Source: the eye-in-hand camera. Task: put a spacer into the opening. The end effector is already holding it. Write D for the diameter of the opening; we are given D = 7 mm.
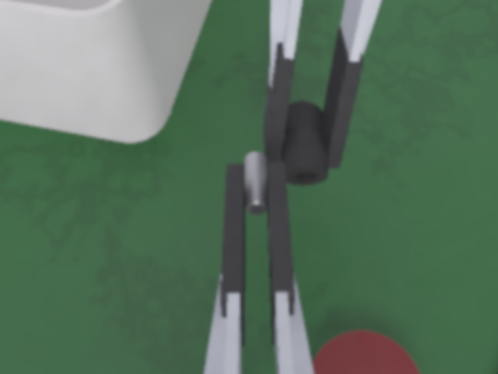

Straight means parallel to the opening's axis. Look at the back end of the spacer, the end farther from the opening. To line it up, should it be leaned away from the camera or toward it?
Away
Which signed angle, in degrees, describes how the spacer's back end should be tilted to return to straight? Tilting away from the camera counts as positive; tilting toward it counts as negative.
+14°
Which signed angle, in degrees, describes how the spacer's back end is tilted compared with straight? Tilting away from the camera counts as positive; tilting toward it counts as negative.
-14°
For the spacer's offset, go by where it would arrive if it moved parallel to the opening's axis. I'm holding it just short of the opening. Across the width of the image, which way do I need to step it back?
To the right.
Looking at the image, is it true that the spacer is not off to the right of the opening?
Yes
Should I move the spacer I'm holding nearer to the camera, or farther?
I should move it farther.
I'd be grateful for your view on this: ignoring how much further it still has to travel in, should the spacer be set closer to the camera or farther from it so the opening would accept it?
farther
